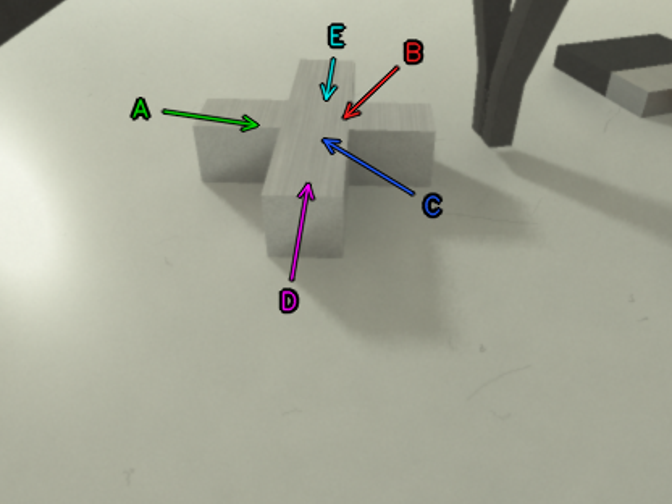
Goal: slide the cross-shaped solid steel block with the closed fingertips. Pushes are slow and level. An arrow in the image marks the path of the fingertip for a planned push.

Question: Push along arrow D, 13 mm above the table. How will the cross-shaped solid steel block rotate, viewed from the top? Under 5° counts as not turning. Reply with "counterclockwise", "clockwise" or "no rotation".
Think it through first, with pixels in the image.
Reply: The push goes from (291, 279) to (308, 184).
In the image, it goes mostly up.
The center of mass is at (318, 142).
The push's line passes through the center of mass.
Pushing up, through the center of mass, slides it with almost no turn.
Answer: no rotation
